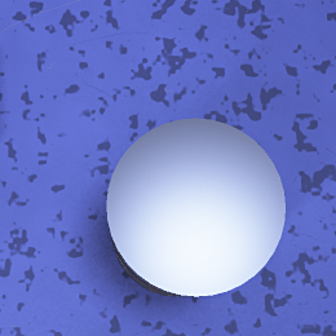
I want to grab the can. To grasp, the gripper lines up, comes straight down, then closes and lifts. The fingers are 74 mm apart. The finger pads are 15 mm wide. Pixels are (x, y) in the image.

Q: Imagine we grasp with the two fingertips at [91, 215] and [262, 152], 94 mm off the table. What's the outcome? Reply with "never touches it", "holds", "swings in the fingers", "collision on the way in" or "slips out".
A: holds
